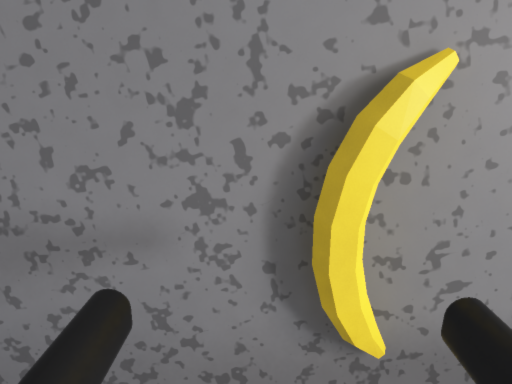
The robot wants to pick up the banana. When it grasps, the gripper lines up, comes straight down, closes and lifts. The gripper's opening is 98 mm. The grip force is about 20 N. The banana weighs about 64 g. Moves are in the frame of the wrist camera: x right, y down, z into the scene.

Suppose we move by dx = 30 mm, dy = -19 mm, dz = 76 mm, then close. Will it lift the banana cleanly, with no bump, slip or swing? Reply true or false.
true

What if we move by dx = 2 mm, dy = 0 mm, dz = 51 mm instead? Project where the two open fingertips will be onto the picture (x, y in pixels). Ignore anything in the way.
(177, 274) and (387, 279)

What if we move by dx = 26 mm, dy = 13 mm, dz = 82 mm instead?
(231, 285) and (407, 289)
